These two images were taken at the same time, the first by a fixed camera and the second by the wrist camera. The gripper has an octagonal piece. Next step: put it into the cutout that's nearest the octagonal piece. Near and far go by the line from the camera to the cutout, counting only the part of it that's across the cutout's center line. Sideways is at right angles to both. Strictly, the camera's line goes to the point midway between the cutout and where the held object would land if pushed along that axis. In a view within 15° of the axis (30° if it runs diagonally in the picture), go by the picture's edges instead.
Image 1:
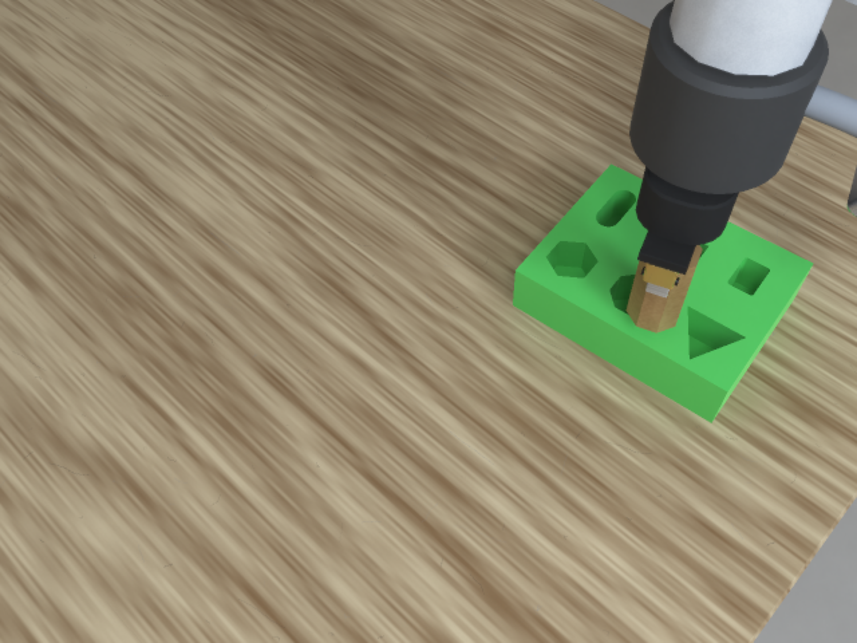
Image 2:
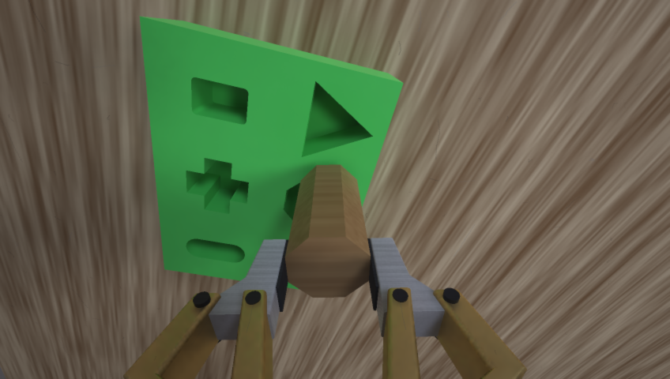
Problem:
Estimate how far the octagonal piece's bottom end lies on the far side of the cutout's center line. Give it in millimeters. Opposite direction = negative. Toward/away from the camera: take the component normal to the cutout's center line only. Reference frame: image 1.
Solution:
-11
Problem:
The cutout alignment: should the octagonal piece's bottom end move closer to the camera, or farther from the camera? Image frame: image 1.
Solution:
farther
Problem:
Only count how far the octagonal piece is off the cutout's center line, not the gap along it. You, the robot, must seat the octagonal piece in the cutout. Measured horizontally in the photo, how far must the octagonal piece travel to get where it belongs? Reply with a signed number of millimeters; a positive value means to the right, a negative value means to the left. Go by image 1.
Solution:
-12 mm
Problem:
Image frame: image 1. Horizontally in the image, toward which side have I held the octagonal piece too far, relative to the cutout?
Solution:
The right.
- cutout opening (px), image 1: (637, 295)
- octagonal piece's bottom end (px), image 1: (653, 310)
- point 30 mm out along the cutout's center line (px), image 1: (645, 265)
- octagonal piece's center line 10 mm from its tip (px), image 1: (656, 301)
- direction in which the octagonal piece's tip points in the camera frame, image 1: [0.04, 0.56, 0.83]
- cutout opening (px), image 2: (312, 205)
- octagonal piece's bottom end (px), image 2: (329, 189)
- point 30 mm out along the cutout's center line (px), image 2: (308, 237)
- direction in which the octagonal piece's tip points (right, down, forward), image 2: [-0.01, -0.50, 0.87]
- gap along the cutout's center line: 4 mm
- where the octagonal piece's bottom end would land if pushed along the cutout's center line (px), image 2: (329, 186)
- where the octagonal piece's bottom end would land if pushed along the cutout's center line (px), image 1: (652, 314)
